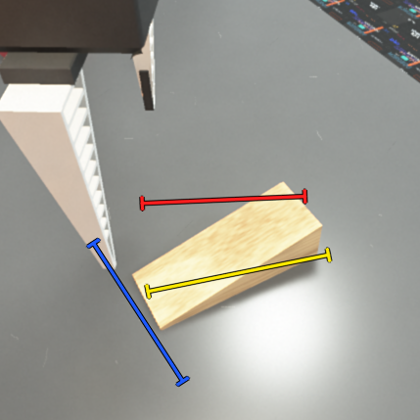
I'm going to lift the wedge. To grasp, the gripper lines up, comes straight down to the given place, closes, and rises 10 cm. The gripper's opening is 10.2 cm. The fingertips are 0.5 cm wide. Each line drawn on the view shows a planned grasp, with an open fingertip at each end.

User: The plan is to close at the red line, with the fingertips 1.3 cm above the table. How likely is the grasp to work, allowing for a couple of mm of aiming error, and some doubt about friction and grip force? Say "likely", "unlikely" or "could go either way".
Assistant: unlikely
